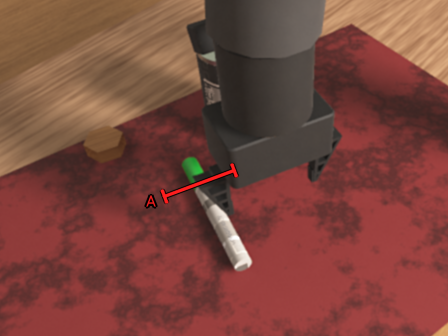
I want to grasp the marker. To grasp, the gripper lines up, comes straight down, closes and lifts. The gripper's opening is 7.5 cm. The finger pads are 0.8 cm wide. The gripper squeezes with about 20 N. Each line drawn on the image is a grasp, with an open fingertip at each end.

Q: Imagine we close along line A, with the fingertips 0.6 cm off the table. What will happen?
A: It's held firmly, and lifts cleanly.
